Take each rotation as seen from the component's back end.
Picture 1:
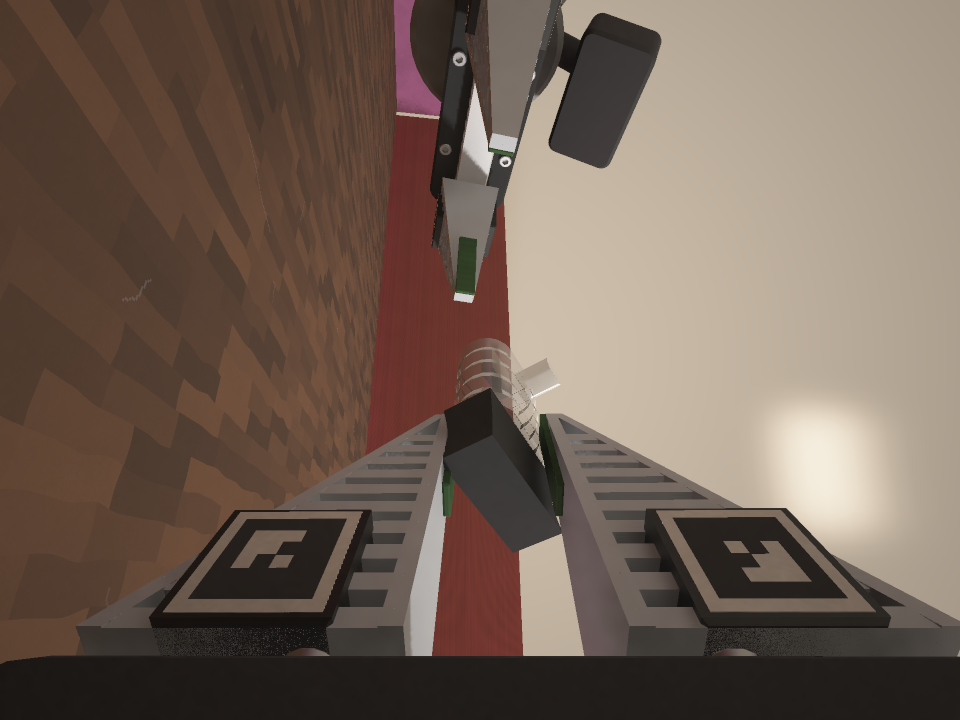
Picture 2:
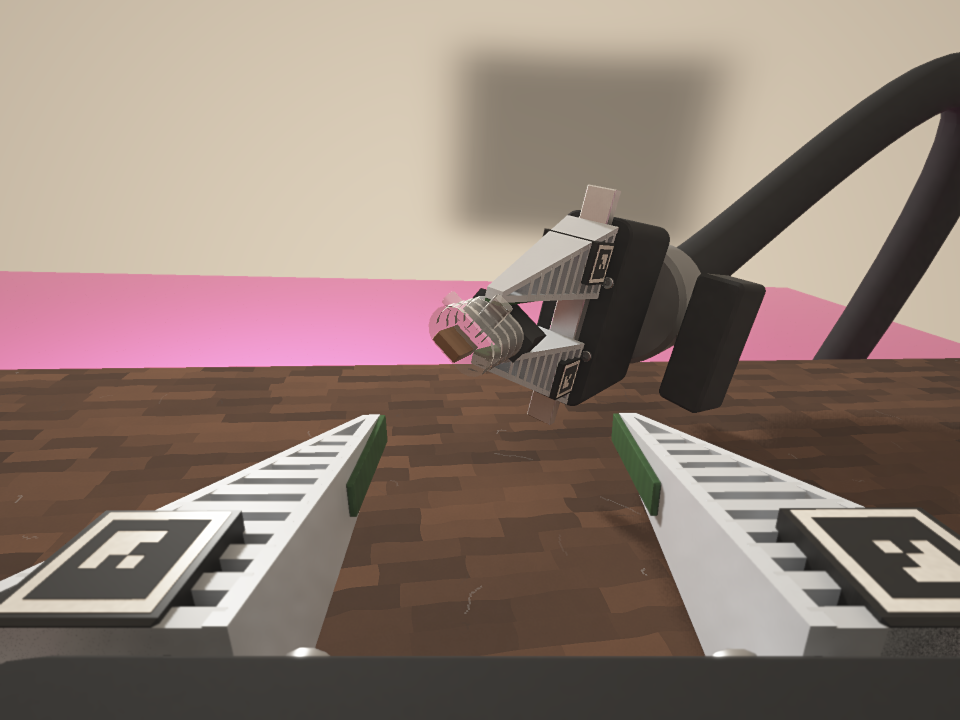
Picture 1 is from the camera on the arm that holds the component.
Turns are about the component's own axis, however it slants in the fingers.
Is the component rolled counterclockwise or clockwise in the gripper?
Counterclockwise
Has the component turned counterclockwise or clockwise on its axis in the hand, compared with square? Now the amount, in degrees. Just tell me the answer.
Counterclockwise, 30°
